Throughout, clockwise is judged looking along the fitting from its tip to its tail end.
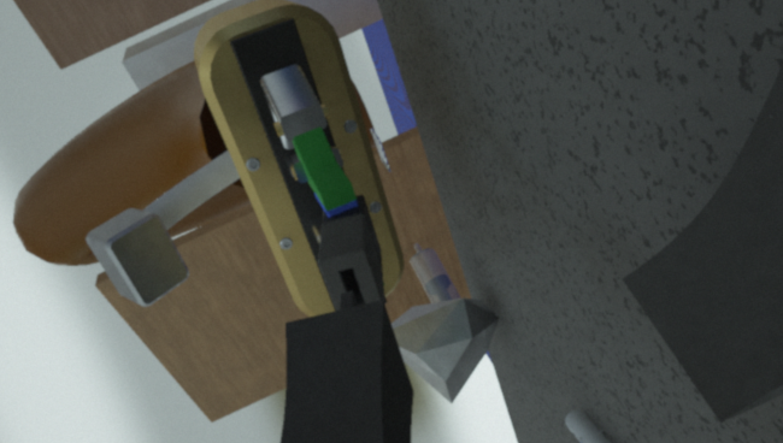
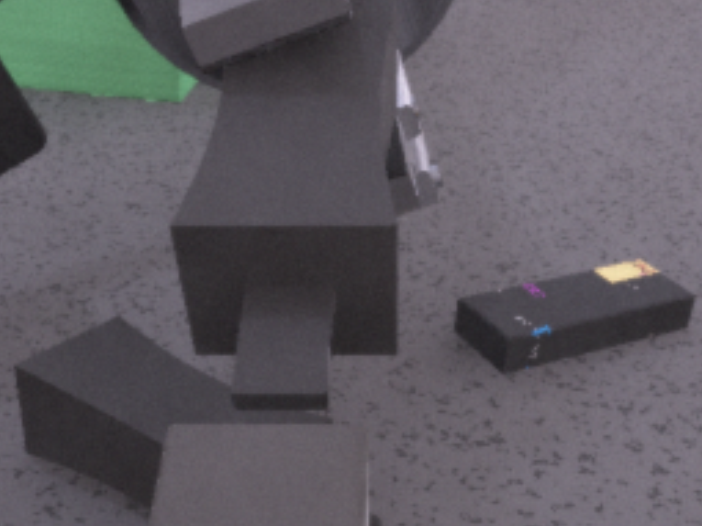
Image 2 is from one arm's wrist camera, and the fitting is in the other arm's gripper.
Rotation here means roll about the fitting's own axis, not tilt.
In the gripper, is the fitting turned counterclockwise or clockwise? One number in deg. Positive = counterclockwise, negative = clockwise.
-17
